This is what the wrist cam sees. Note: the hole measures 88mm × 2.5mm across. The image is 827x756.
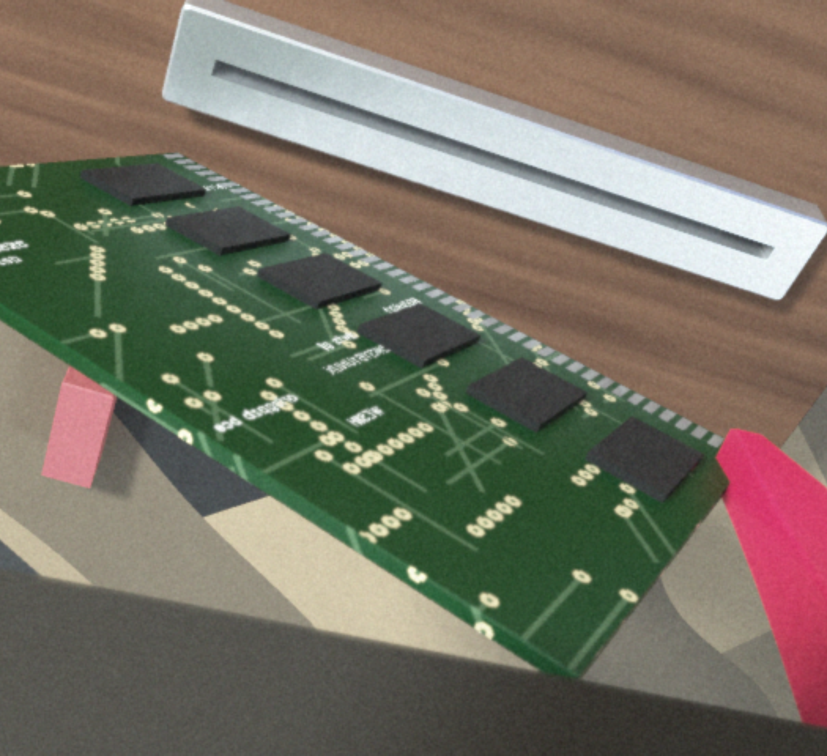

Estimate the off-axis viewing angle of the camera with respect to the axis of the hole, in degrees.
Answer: 26°

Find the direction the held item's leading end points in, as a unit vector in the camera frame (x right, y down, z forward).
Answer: [0.51, -0.22, 0.83]

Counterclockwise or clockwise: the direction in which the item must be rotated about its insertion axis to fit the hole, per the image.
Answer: clockwise

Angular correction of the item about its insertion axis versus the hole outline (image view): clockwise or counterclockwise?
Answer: clockwise

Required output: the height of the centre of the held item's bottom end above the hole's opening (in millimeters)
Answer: 29.6 mm

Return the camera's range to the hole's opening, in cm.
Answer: 16.6 cm

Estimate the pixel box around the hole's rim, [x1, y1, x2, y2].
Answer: [220, 62, 767, 257]

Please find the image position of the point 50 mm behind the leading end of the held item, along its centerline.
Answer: (173, 378)

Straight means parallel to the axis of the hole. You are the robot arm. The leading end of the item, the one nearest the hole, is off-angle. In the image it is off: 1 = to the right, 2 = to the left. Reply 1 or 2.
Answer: 1

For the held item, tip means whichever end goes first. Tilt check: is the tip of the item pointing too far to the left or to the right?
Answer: right

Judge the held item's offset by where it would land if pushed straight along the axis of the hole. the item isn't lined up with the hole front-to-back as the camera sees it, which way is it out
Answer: back, away from the camera

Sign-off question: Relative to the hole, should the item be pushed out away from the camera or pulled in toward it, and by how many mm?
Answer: In toward the camera, 2.1 mm

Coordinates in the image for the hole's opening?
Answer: (504, 164)

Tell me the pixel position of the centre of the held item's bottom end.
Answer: (430, 290)

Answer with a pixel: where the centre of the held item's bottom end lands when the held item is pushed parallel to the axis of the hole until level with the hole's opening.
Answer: (430, 183)

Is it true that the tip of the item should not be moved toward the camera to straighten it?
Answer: No

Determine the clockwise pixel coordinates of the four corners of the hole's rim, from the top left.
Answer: (224, 62), (767, 244), (759, 257), (220, 78)

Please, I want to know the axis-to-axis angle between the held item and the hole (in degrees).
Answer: 35°
